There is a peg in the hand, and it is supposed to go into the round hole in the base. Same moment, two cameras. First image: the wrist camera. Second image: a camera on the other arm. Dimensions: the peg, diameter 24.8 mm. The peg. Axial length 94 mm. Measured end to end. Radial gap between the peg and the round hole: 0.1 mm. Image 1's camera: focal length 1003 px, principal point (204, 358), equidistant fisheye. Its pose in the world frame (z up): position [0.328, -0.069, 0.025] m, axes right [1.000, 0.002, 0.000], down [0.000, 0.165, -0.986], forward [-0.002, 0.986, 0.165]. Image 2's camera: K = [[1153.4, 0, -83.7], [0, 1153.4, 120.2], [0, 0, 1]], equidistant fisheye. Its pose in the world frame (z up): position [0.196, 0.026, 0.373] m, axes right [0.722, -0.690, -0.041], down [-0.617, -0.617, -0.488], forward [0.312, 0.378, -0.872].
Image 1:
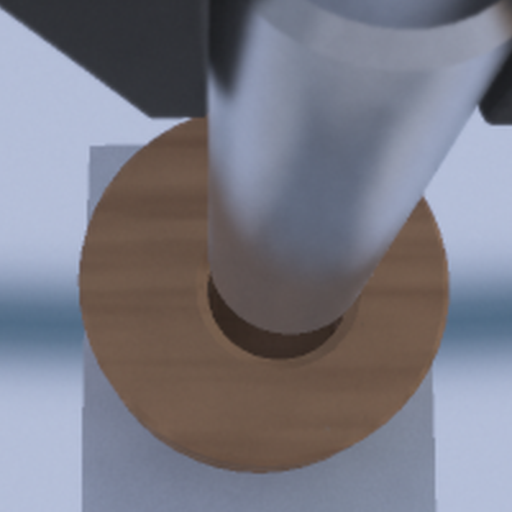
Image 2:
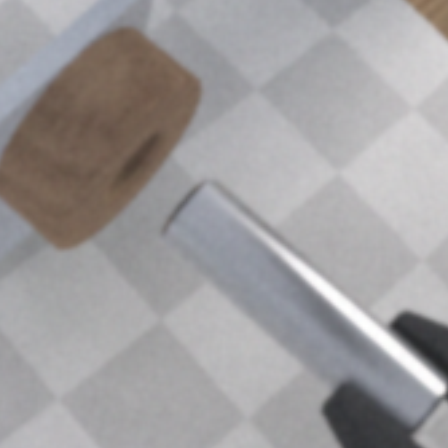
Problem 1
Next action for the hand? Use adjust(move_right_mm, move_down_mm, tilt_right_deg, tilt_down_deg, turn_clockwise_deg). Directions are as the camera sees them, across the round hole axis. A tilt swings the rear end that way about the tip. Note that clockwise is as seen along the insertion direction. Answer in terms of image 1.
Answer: adjust(-0.1, 0.0, 0, 0, 0)
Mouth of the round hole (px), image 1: (278, 287)
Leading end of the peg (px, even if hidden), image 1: (287, 258)
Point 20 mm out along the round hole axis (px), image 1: (287, 256)
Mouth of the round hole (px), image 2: (136, 166)
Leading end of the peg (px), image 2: (184, 206)
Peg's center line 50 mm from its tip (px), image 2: (312, 316)
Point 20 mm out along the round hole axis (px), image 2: (186, 209)
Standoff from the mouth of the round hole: 19 mm
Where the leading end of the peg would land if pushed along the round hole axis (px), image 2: (136, 166)
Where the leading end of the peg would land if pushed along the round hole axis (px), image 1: (279, 287)
